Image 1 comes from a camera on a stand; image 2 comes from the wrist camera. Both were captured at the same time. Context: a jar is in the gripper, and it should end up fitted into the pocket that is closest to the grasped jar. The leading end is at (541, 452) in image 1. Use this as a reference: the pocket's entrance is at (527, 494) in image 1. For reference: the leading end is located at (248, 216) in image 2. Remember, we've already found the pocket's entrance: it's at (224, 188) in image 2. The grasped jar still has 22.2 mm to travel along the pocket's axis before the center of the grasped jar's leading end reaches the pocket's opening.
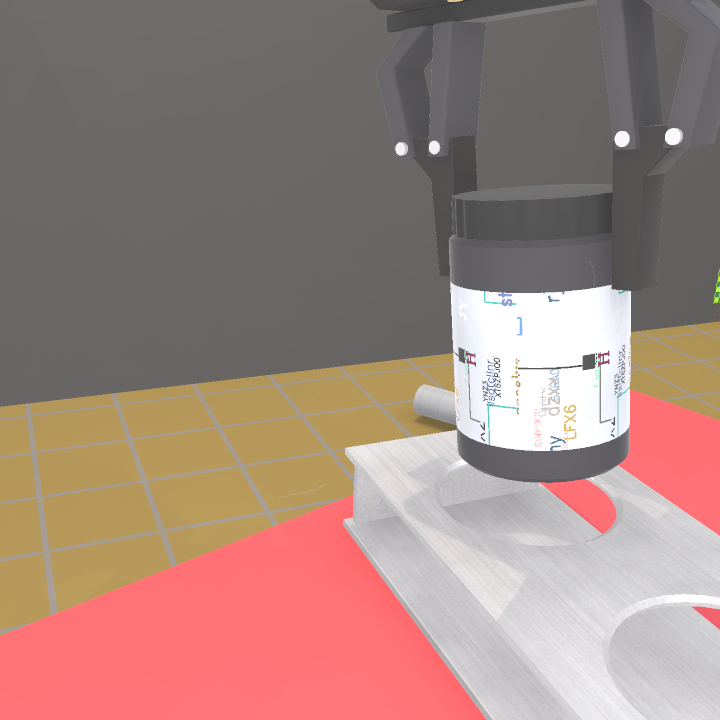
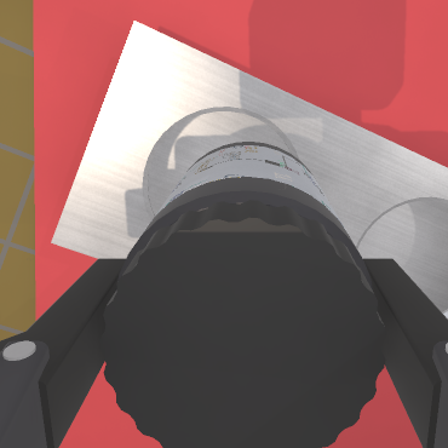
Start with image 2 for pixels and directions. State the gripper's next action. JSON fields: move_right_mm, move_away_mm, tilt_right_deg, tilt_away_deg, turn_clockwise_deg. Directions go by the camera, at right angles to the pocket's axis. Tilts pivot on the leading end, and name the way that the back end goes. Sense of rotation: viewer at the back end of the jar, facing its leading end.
{"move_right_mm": -5.0, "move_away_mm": -7.9, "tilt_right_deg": 7, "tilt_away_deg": 3, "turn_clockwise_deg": 0}
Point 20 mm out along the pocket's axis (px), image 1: (532, 445)
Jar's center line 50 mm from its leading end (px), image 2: (246, 269)
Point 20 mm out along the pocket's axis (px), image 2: (228, 201)
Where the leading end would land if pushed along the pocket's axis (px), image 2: (241, 200)
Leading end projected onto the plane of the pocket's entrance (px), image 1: (535, 507)

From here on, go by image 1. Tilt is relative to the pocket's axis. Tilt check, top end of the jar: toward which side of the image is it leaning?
Left
